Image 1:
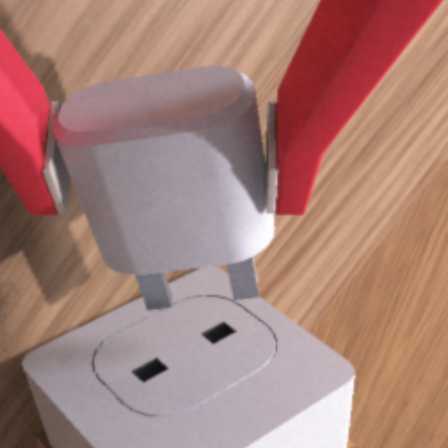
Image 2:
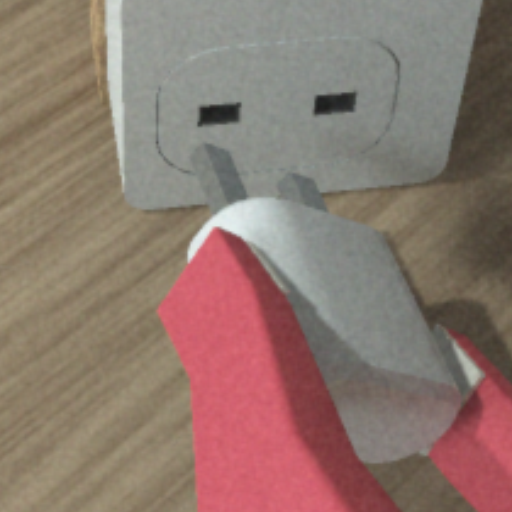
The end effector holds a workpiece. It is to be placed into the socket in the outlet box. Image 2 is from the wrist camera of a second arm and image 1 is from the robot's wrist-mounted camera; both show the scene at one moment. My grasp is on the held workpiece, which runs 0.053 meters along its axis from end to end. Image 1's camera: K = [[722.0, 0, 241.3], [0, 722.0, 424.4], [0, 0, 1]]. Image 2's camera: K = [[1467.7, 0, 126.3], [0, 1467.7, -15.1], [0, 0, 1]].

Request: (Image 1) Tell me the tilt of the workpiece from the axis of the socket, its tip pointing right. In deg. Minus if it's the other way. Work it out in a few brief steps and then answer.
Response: Tip at [203, 299]
50 mm back along its center line: [154, 113]
If it were straight, that would be at [184, 99]
The difference has a component of 31.7 px left
At about 5.06 px/mm, that's 31.7 / 5.06 = 6.3 mm
Its tail end leans asin(6.3 / 50) = 7° that way, so its tip points right
=> 7

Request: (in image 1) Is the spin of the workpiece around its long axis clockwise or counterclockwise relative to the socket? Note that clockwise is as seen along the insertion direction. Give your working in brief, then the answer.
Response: Across its tip, its midline runs from [148, 306] to [259, 293]
Matched to the socket, that would run from [158, 330] to [246, 270]
So it's rolled about 39° clockwise
=> Clockwise

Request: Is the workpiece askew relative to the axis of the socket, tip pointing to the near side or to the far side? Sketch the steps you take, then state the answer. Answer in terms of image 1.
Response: If it were straight, the workpiece would be seen about 52° from end-on
It's seen about 48° from end-on
Its tail end leans 52 - 48 = 4° to the near side, so its tip points to the far side
=> Far side

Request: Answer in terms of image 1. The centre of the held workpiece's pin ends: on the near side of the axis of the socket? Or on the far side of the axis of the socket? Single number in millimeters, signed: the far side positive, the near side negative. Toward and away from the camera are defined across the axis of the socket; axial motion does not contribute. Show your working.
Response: Image 1: tip at [203, 299], socket at [185, 350]
Image 2: tip at [252, 166], socket at [277, 109]
Let g be the gap along the axis, d the offset away from image 1's camera, and s the offset to the right in image 1
s ≈ 6.0 mm
In image 1 it looks 12.2 mm out along the axis: 0.75 g + 0.66 d - 0.01 s = 12.2
In image 2 it looks -6.9 mm across the axis (right is positive): -0.71 d - 0.7 s = -6.9
Solving: g = 13.0 mm, d = 3.8 mm
=> 3.8

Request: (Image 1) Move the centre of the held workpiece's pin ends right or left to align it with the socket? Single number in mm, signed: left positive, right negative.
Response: 6.0

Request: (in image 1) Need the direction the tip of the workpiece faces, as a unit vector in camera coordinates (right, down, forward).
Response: [0.15, 0.59, 0.79]

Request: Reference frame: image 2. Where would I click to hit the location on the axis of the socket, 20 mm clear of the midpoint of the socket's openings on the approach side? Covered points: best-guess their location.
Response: [298, 193]

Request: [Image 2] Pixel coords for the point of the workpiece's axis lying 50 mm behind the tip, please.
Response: [354, 405]

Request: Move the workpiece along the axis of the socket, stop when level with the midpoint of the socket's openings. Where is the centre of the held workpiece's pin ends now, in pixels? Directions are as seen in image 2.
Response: [240, 112]

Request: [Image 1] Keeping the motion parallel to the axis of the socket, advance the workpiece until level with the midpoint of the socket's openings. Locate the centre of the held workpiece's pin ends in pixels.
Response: [206, 339]

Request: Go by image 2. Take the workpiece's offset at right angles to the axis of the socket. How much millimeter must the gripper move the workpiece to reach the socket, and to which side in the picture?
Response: 6.9 mm to the right
